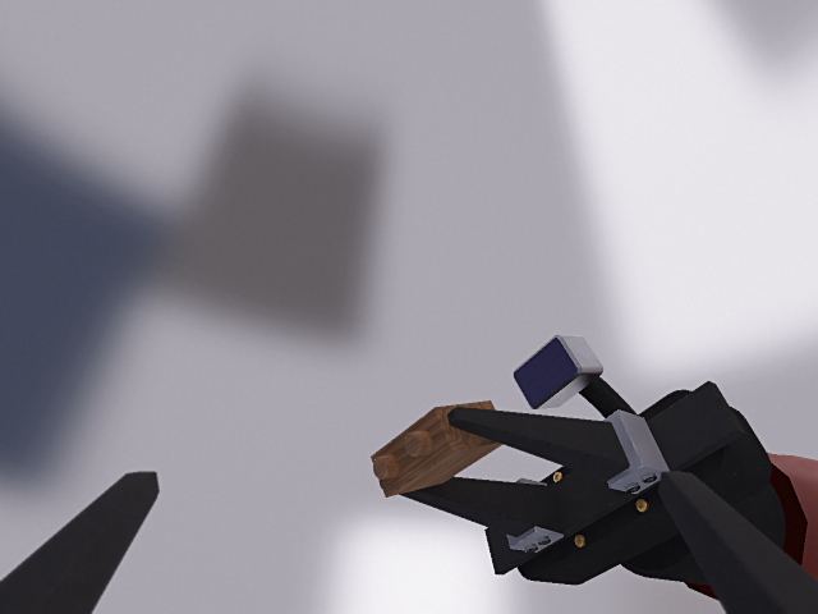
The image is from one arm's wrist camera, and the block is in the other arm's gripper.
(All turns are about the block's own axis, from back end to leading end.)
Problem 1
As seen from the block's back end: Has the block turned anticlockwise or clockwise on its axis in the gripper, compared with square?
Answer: anticlockwise

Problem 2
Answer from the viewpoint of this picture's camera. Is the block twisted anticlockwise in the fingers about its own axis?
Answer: no

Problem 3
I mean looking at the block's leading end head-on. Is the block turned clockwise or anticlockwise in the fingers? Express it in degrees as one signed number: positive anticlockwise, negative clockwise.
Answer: -4
